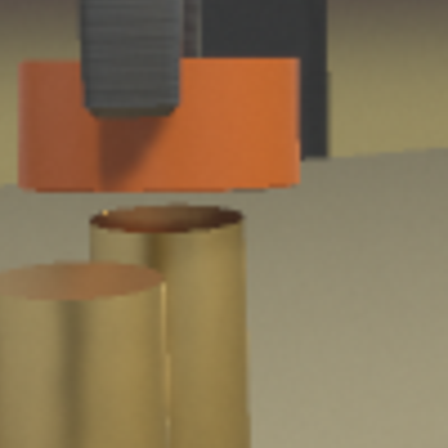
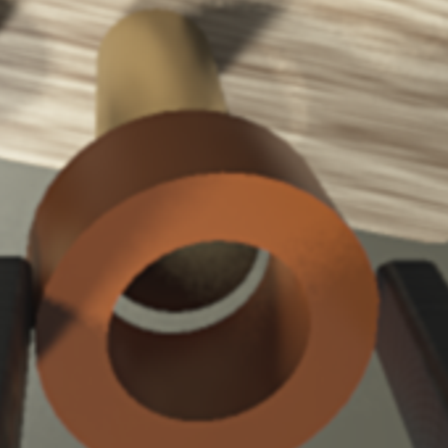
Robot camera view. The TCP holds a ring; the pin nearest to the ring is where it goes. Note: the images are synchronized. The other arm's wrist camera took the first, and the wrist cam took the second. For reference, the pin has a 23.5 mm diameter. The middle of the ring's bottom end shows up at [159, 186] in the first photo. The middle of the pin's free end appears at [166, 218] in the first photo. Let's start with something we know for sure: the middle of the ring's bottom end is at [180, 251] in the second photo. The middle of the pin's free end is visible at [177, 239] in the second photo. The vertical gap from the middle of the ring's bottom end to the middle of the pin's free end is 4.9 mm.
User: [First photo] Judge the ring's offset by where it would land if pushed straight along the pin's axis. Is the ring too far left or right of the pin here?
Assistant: left
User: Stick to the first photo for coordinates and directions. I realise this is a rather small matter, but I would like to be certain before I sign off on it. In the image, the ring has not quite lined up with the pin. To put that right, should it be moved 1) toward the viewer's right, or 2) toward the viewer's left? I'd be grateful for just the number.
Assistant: 1
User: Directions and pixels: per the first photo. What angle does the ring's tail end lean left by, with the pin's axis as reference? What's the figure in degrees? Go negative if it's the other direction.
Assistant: -1
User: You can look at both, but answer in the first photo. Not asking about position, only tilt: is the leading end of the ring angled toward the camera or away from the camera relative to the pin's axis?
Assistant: toward
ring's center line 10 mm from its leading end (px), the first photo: [158, 119]
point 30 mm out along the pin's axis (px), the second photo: [193, 373]
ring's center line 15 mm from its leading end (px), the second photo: [203, 314]
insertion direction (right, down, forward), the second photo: [0.00, -0.27, 0.96]
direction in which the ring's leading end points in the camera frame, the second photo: [-0.12, -0.27, 0.95]
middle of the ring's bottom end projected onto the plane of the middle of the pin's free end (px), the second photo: [178, 233]
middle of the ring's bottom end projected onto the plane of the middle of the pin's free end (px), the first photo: [160, 218]
